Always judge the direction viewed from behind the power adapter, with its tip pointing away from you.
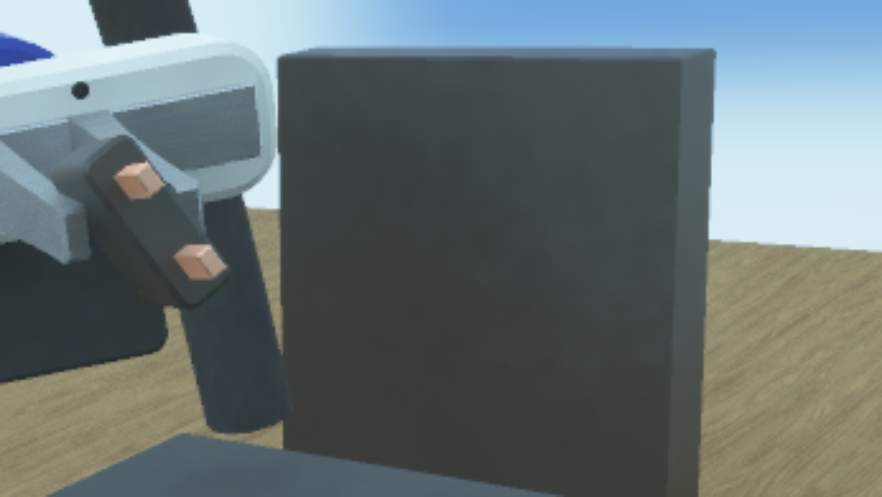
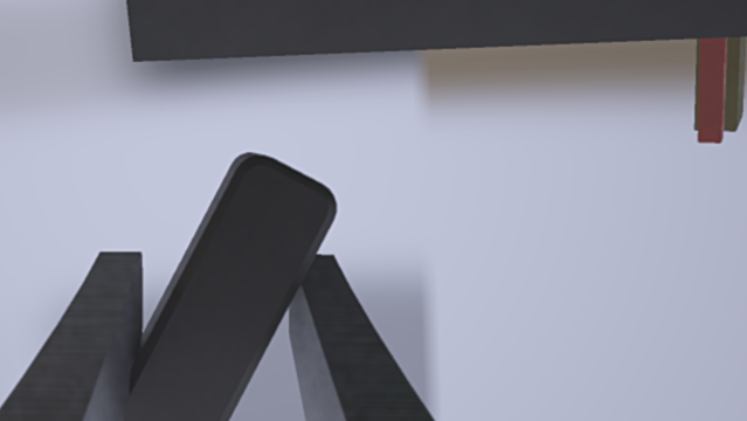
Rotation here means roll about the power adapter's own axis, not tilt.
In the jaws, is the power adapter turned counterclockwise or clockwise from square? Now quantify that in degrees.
clockwise, 27.0 deg

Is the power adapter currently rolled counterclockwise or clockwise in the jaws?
clockwise

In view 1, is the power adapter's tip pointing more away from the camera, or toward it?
toward

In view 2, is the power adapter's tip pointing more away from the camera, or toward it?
away
